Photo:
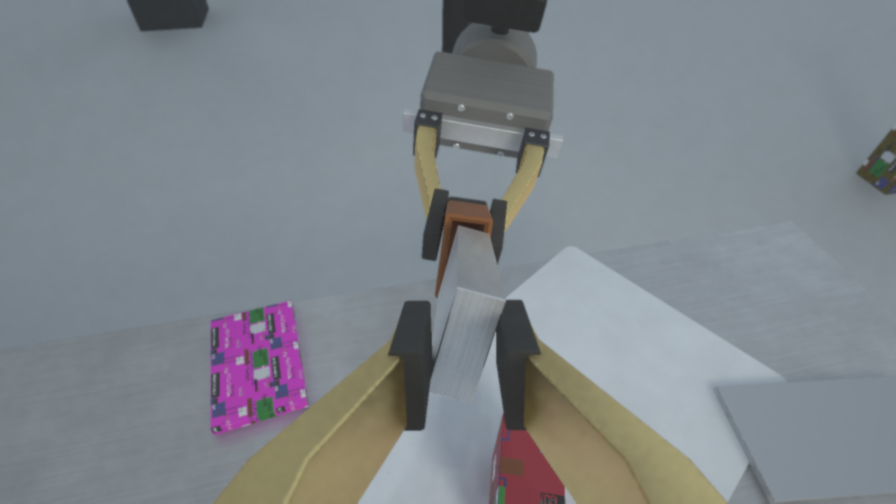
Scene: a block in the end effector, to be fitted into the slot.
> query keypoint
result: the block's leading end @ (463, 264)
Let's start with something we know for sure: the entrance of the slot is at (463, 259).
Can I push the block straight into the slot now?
Not yet. Roll the block 8° anticlockwise, as seen from its back end. Then slide it straight in.

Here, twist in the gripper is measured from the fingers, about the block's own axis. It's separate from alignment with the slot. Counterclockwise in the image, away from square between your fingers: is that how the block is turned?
No

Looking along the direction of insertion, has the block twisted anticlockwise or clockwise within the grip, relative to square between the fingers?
clockwise
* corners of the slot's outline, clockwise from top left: (452, 221), (485, 225), (473, 296), (442, 292)
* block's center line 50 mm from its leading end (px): (463, 302)
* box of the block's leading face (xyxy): [439, 226, 487, 301]
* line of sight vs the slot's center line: 17°
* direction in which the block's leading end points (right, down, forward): [0.03, -0.27, 0.96]
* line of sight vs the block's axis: 17°
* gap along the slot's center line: 9 mm
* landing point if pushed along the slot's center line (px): (463, 259)
